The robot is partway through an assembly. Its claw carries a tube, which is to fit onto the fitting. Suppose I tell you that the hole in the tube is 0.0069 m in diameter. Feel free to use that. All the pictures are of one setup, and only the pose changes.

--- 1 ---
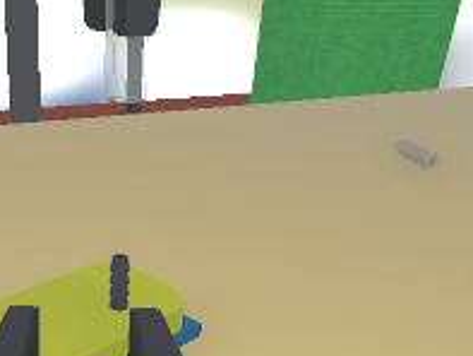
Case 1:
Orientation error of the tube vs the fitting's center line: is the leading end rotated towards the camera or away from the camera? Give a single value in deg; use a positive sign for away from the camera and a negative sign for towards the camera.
0

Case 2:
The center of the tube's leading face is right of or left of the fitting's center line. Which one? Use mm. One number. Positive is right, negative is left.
0

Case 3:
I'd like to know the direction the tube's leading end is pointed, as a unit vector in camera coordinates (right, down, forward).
[-0.02, 0.89, 0.45]

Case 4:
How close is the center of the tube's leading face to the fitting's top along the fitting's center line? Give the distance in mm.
48 mm

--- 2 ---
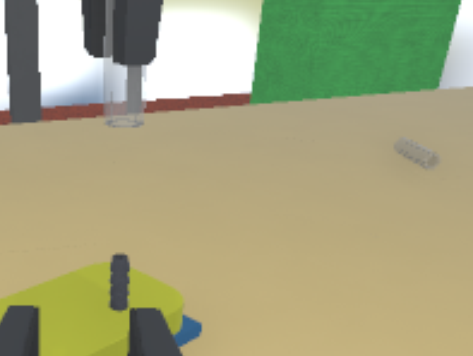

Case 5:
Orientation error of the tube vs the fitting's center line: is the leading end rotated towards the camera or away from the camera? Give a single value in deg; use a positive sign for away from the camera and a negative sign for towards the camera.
0

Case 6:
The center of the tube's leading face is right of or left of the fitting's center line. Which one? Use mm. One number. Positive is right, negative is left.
0

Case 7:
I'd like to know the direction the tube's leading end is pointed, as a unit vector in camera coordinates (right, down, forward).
[-0.02, 0.89, 0.45]

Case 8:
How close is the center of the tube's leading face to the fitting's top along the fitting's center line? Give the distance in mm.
41 mm
